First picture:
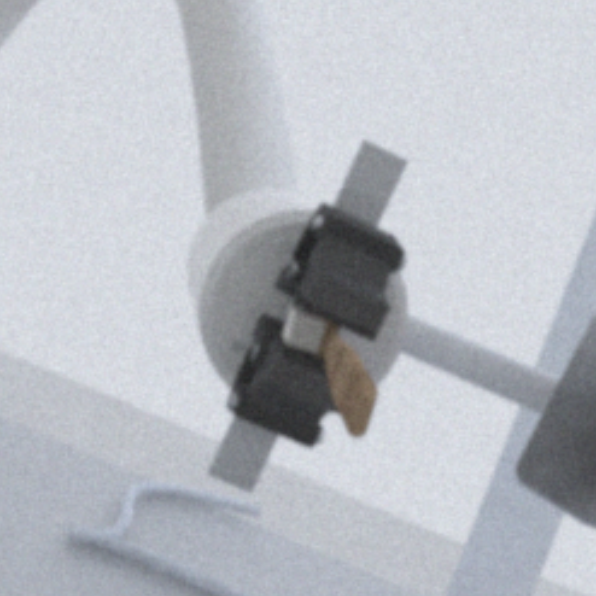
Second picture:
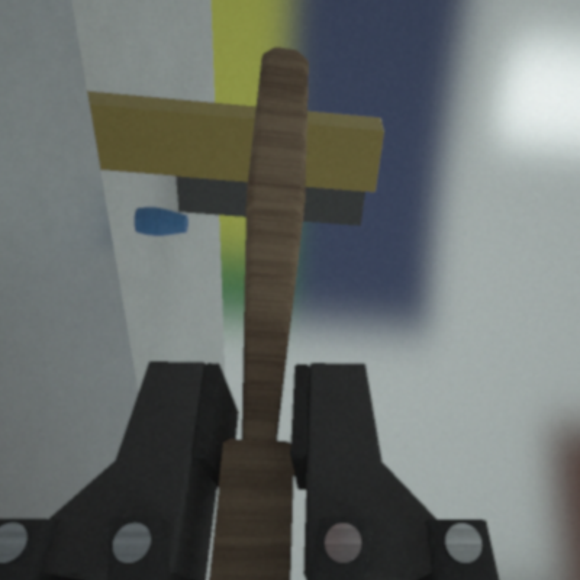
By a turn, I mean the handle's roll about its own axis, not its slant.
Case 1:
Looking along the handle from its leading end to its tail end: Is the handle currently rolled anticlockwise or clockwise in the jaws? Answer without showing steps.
anticlockwise
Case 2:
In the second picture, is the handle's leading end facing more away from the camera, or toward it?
away
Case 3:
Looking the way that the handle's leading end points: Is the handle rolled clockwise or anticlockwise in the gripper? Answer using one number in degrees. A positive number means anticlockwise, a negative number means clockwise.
-9
